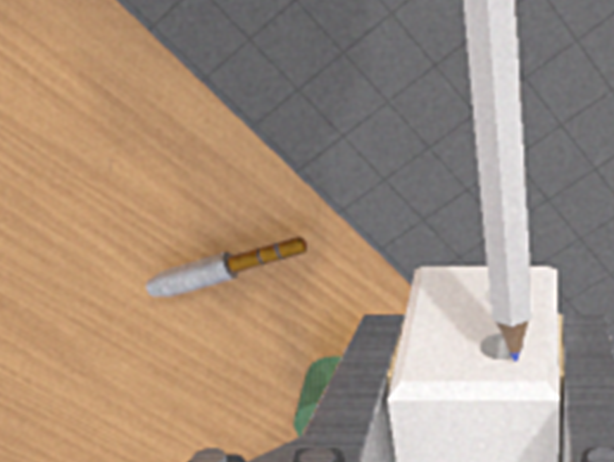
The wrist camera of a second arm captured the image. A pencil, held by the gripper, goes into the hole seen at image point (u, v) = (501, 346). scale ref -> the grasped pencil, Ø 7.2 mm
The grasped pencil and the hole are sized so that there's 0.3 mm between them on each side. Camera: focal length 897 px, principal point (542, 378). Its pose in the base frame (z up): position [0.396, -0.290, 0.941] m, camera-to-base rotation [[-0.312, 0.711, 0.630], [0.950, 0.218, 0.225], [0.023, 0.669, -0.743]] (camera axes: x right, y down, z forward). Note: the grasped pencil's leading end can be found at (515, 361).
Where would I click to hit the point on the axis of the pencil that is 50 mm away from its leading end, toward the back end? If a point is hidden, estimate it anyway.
(493, 58)
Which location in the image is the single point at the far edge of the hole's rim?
(501, 333)
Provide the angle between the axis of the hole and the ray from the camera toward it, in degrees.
54°
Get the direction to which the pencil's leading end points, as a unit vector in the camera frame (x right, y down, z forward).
[0.04, 0.79, 0.62]
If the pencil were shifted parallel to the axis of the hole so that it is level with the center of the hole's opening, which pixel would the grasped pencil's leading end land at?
(515, 367)
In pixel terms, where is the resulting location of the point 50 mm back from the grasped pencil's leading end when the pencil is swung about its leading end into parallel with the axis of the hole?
(508, 58)
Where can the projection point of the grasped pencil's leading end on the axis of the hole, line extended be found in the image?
(501, 339)
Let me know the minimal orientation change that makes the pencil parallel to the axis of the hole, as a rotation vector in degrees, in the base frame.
[0, 0, -2]
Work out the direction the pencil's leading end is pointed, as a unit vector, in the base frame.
[0.94, 0.35, 0.07]
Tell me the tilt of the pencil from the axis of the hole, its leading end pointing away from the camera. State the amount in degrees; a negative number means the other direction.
0
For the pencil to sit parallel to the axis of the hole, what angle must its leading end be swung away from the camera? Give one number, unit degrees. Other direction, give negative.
0
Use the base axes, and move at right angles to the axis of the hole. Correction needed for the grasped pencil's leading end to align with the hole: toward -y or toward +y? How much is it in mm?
-y, 2.2 mm
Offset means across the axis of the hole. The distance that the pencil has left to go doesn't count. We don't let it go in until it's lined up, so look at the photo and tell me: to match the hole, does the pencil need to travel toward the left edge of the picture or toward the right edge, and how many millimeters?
Toward the left edge, 2.3 mm
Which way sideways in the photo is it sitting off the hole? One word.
right
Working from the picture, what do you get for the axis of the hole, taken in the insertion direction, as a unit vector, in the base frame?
[0.95, 0.31, 0.06]
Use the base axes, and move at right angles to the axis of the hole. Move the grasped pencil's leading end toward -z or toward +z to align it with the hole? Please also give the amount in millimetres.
-z, 6.1 mm
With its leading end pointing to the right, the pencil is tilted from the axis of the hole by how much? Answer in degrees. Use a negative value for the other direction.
2
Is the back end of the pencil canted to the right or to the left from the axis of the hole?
left
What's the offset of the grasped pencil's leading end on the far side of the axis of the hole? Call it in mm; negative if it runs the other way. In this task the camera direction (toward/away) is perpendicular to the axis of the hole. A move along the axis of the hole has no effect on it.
-6.2
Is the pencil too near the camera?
Yes
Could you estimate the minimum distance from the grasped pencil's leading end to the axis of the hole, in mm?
6.6 mm
